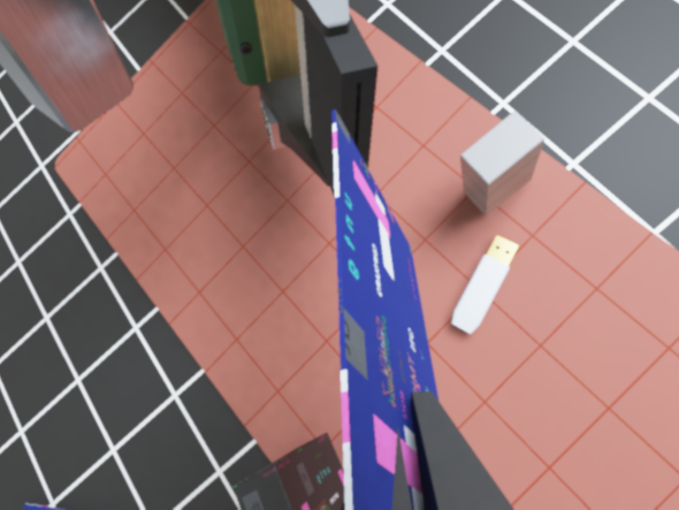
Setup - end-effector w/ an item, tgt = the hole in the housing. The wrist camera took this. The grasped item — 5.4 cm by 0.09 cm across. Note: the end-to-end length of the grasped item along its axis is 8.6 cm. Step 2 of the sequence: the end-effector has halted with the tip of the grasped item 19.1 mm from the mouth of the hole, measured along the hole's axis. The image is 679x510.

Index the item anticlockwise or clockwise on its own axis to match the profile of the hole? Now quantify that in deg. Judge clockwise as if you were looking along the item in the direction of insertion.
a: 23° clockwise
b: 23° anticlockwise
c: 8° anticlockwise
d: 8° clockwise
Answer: a
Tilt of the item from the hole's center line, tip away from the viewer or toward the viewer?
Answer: away
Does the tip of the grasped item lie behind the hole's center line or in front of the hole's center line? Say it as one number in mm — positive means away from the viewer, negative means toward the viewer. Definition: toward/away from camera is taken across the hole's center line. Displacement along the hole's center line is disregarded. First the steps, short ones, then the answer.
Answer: Tip at (377, 188), hole at (355, 152)
Gap along the axis ≈ 19.1 mm
Pushed straight in, it lands at (353, 137)
Its miss has a component of 14.8 px toward the viewer
Scale that way ≈ 2.07 px/mm
Offset = 14.8 / 2.07 = 7.1 mm
Final answer: -7.1
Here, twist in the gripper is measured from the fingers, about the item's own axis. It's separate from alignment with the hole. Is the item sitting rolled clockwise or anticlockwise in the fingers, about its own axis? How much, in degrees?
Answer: 23° anticlockwise
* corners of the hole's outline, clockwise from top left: (356, 86), (361, 85), (354, 200), (351, 201)
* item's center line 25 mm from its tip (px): (386, 259)
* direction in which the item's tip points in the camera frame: [-0.05, -0.73, 0.68]
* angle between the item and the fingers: 11°
